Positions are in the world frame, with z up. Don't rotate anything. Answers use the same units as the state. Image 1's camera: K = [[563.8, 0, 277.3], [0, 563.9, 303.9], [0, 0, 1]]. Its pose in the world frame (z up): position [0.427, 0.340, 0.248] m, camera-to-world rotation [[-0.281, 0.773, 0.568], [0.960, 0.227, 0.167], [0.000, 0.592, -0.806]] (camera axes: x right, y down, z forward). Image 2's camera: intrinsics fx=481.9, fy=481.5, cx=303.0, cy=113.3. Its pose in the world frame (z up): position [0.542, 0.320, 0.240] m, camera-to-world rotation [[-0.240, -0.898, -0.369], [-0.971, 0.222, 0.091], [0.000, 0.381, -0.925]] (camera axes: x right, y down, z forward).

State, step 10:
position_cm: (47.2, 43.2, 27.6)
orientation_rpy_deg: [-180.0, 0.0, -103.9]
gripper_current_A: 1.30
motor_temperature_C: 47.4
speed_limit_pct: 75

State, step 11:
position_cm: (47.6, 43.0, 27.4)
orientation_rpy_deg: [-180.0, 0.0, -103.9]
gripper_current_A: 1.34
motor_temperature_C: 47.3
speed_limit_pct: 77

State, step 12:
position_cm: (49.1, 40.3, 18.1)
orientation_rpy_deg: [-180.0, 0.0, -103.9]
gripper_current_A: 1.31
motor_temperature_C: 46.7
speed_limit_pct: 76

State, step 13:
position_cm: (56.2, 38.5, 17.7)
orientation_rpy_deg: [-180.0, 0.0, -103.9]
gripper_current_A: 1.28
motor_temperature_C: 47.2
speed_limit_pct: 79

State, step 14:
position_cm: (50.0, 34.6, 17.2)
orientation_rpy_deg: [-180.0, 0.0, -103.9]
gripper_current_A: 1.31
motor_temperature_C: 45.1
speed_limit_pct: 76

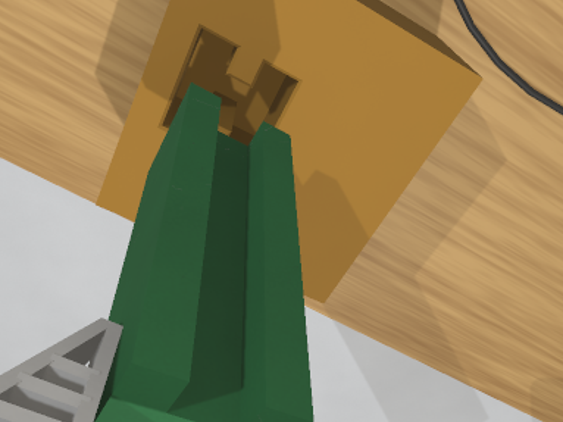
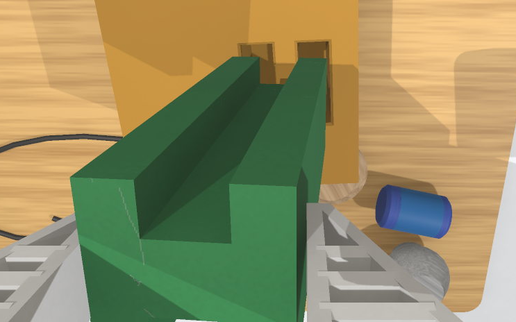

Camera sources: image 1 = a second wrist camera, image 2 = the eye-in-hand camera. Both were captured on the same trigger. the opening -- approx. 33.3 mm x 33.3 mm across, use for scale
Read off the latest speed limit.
76%
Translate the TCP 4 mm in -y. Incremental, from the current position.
(0.0, -0.4, 0.0)
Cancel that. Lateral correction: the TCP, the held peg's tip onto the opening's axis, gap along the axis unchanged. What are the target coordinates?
(49.5, 34.6, 17.2)
